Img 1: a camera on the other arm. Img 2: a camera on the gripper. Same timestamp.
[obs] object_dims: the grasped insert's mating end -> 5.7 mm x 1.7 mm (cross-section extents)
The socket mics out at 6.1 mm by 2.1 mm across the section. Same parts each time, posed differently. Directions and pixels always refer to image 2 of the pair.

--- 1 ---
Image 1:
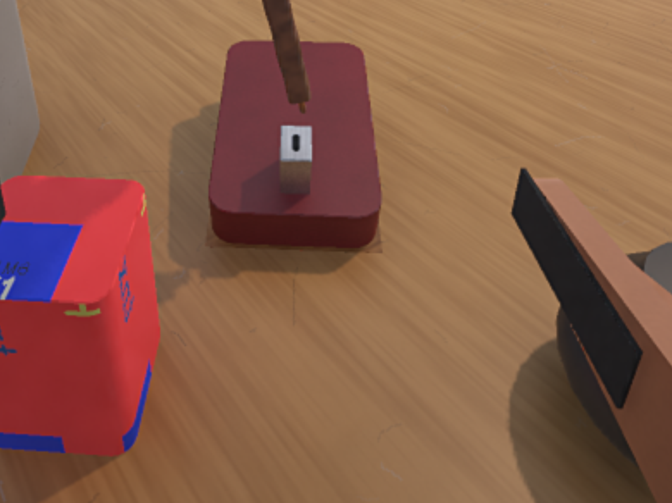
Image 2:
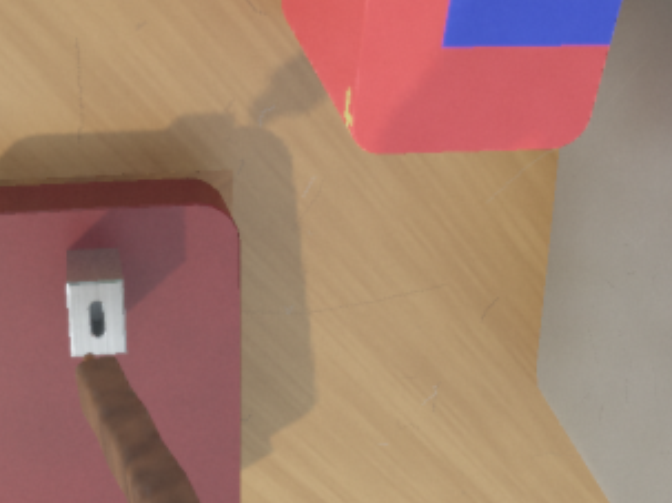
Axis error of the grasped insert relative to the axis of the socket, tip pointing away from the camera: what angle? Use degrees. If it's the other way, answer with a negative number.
0.2
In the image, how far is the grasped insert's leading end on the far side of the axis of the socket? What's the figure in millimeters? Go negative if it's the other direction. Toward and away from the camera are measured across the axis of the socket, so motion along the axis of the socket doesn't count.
3
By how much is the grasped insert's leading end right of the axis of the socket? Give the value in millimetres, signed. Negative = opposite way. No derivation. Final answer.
-2
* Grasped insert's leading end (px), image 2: (89, 367)
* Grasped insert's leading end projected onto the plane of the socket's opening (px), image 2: (88, 335)
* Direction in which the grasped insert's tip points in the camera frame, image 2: [-0.35, -0.37, 0.86]

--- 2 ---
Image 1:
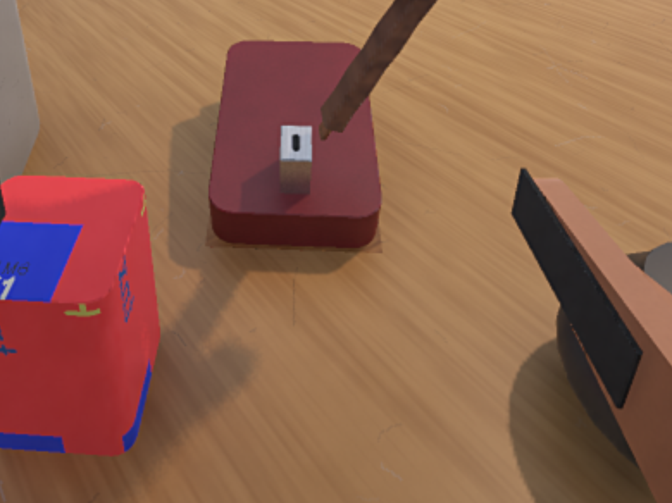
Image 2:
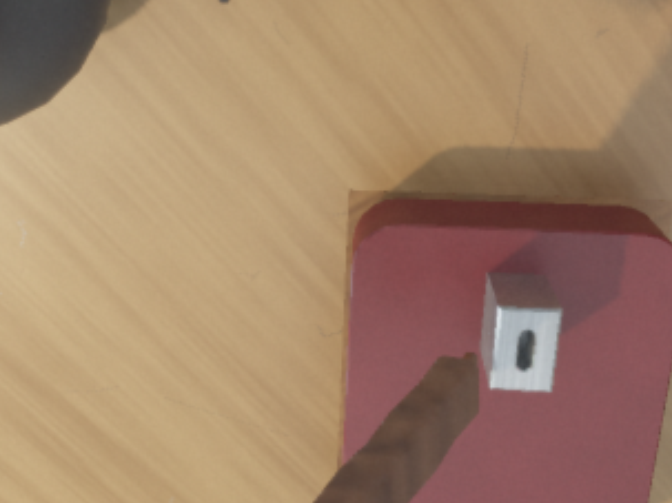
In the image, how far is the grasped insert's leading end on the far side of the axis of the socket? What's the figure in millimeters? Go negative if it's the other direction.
0
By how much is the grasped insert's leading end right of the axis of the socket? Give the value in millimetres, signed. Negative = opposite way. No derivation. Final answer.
-8
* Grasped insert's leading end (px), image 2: (472, 367)
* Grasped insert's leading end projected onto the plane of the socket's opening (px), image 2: (472, 365)
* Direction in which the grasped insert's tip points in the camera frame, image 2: [0.51, -0.38, 0.77]

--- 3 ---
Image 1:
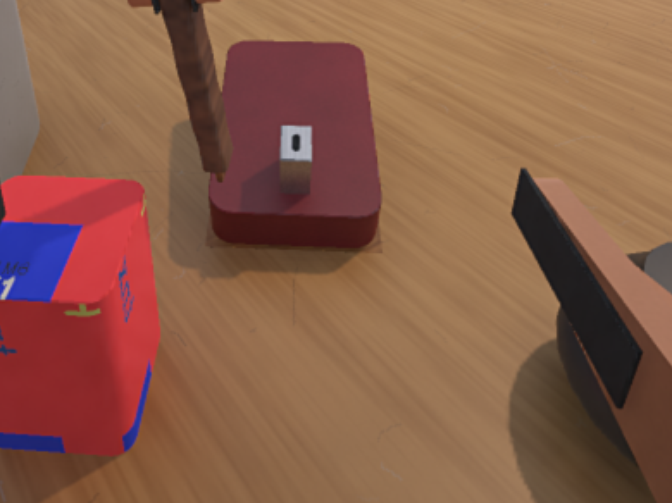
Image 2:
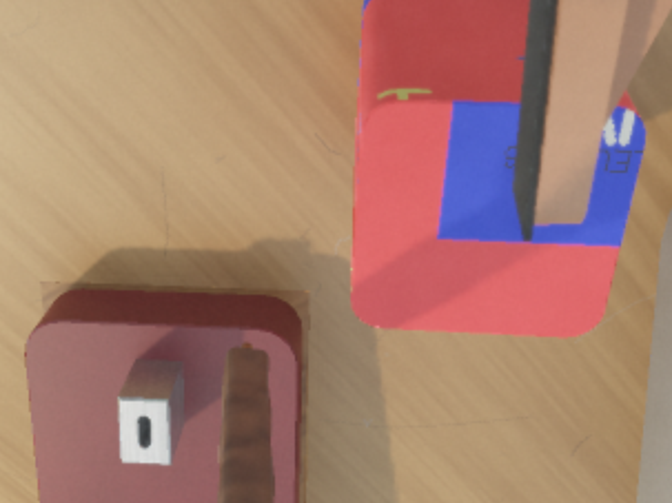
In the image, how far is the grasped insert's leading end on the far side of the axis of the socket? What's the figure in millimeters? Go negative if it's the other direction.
-25
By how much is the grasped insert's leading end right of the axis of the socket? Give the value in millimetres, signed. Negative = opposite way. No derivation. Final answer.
11
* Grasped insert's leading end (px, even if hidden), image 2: (245, 356)
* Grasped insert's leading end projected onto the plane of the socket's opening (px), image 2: (252, 328)
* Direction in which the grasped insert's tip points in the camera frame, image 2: [0.00, -0.40, 0.92]

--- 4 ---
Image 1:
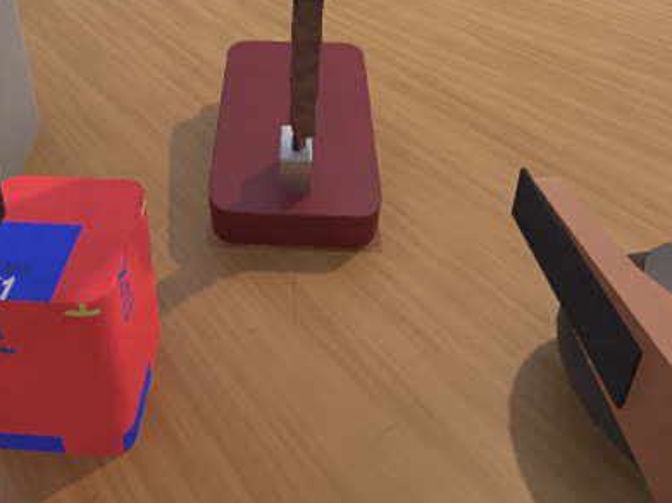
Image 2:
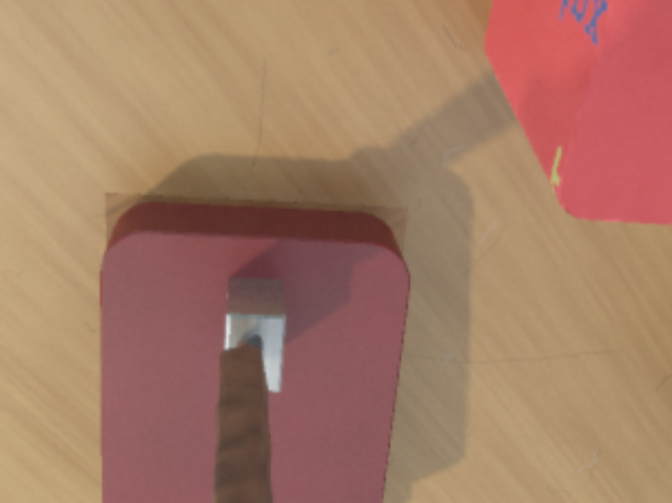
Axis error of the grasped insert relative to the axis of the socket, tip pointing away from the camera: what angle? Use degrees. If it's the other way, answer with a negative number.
0.0
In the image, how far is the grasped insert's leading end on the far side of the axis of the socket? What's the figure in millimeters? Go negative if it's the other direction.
0
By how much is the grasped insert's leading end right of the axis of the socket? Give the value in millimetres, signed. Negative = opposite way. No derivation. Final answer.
-2
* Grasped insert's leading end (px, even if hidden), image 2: (244, 354)
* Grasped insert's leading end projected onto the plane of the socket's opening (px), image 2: (244, 354)
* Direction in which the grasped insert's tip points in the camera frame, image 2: [0.00, -0.41, 0.91]
